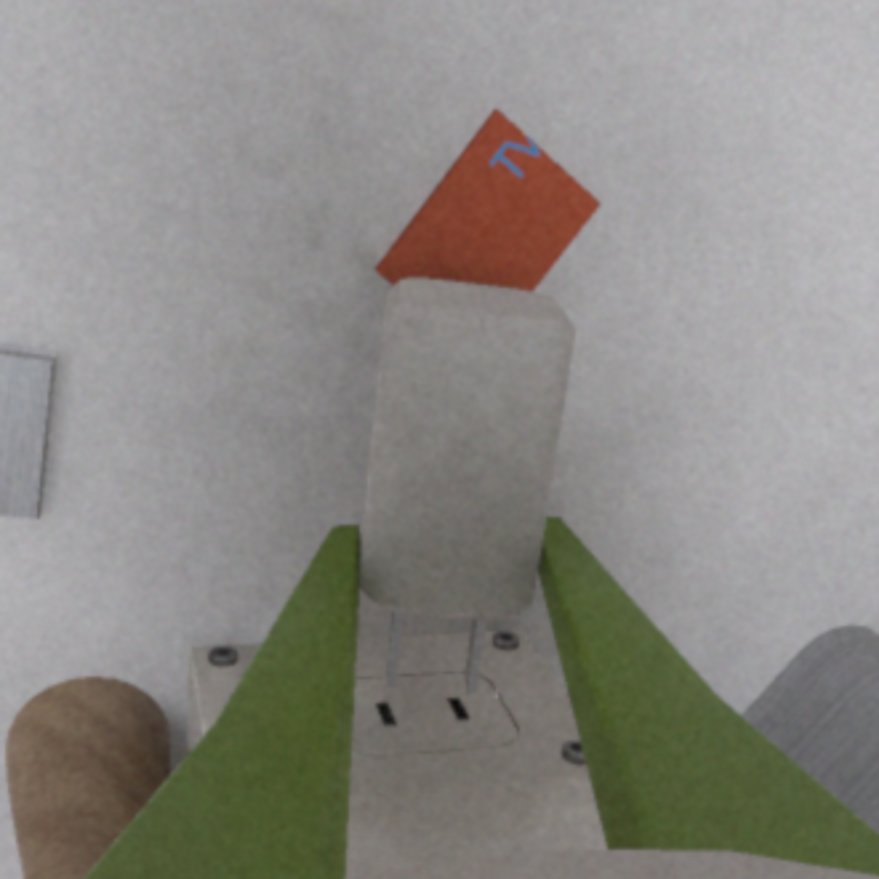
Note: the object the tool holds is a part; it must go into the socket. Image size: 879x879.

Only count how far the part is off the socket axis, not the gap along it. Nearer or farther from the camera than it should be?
nearer
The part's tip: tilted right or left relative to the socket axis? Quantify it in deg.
Left, 1.2°
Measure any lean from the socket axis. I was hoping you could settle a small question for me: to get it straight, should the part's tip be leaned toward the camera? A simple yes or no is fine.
No
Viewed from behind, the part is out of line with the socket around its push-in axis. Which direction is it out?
Clockwise
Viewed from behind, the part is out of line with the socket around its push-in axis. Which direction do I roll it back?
Counterclockwise
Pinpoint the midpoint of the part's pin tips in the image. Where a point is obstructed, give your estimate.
(430, 682)
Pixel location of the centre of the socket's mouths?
(422, 711)
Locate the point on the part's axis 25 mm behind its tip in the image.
(449, 536)
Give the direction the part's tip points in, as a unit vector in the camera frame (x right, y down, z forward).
[-0.13, 0.93, 0.34]
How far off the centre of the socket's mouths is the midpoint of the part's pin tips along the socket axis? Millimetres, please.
11.0 mm
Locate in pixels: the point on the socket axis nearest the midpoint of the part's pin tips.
(428, 654)
